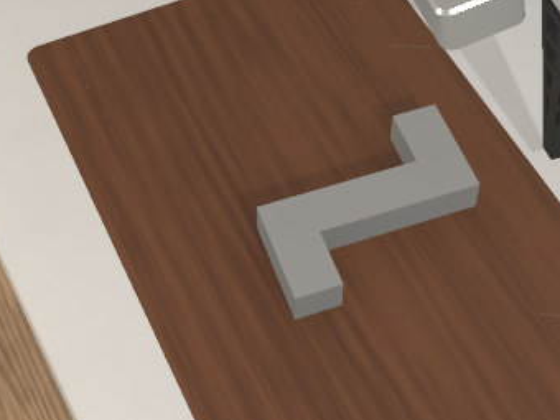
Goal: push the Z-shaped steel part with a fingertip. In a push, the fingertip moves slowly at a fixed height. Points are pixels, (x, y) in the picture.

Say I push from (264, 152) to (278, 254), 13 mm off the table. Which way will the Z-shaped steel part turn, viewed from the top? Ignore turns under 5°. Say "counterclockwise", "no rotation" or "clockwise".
counterclockwise
